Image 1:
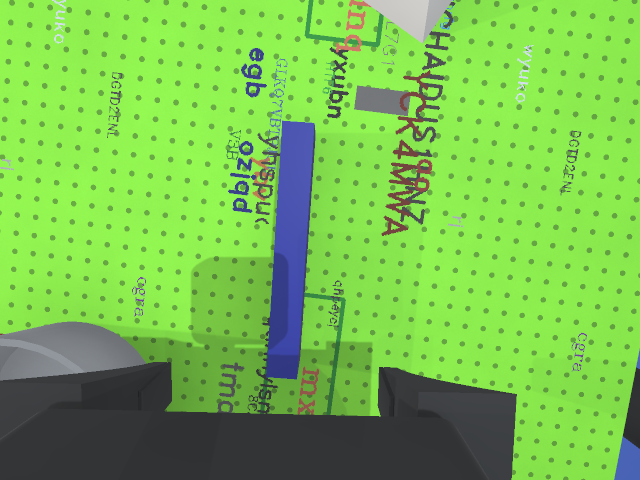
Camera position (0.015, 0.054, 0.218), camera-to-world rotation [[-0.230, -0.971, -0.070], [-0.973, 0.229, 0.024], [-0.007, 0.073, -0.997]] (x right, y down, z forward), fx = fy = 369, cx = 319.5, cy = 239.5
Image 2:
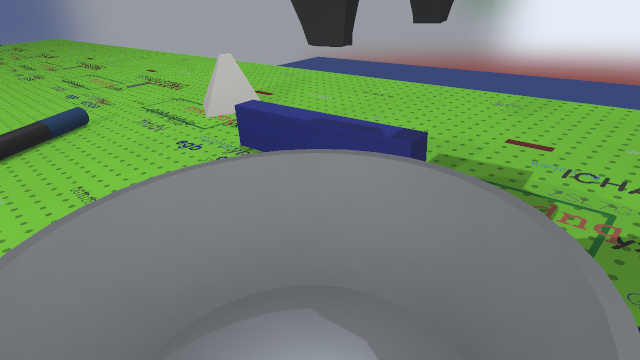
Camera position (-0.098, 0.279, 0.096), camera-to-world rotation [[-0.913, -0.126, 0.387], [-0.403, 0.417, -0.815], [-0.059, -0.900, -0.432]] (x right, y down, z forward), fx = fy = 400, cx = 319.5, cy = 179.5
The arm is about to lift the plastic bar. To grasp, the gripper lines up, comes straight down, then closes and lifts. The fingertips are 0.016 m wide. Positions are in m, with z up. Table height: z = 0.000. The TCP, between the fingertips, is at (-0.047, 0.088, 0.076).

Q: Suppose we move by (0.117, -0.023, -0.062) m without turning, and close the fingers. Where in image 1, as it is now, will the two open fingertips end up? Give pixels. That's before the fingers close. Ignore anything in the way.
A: (203, 117) and (354, 120)

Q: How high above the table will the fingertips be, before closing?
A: 0.014 m

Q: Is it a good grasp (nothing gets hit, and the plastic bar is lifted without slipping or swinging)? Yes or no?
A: Yes

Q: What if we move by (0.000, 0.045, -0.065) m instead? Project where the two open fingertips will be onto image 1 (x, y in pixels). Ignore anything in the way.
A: (142, 347) and (284, 350)

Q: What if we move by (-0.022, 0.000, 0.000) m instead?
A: (186, 433) and (390, 437)

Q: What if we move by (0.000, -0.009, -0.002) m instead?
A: (195, 374) and (399, 379)

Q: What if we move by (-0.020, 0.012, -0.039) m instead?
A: (190, 388) and (352, 391)

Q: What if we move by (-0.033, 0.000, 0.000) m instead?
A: (193, 458) and (396, 463)
